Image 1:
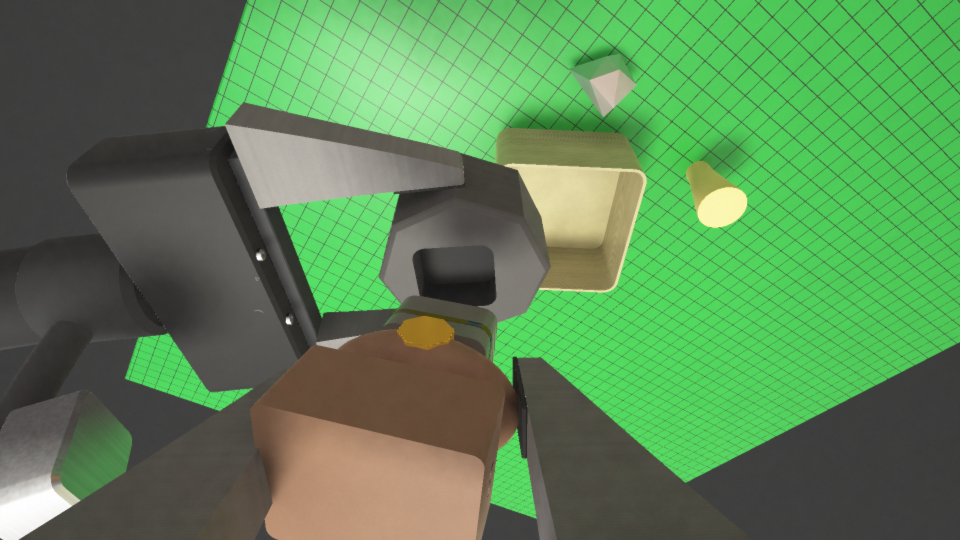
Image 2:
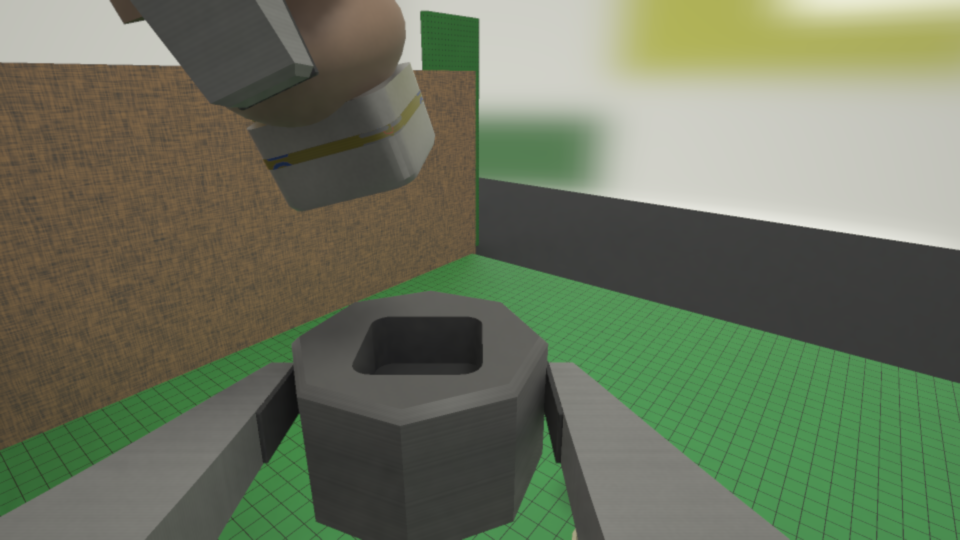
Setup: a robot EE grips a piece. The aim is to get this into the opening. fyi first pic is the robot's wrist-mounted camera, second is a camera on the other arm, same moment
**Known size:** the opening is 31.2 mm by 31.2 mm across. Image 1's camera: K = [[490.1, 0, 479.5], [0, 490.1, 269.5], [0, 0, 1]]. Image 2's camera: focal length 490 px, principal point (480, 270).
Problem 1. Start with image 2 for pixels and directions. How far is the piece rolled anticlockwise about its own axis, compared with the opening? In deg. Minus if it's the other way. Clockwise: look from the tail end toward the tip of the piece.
-8

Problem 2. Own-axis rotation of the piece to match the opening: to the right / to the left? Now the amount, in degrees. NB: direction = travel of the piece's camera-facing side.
8° right

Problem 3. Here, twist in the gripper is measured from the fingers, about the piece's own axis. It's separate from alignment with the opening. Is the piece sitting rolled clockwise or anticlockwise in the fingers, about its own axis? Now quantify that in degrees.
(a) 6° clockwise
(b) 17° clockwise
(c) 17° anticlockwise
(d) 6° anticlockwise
a

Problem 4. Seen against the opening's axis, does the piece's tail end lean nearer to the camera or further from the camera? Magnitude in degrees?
9° nearer

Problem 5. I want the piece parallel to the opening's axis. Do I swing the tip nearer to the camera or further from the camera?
nearer

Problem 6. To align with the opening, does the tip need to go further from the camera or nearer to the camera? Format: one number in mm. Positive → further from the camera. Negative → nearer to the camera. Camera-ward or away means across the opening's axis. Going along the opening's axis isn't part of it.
-2.2

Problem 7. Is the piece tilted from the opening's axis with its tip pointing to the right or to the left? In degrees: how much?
18° right

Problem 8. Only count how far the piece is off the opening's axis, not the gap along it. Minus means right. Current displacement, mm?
10.5 mm

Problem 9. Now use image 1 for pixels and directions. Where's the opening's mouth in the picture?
(455, 278)

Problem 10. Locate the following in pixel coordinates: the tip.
(448, 341)

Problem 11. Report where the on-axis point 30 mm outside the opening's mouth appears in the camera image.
(452, 334)

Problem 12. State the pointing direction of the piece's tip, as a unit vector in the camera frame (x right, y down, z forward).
[0.22, -0.39, 0.89]

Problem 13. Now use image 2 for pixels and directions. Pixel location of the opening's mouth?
(422, 342)

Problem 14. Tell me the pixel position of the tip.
(368, 173)

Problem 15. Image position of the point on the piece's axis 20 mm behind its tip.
(330, 86)

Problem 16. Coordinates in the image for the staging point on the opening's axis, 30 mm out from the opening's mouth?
(417, 230)

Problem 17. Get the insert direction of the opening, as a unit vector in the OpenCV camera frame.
[0.00, 0.94, 0.34]

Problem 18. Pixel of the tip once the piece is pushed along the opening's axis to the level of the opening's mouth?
(381, 341)

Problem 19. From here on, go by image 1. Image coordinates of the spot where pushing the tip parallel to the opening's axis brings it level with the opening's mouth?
(453, 257)
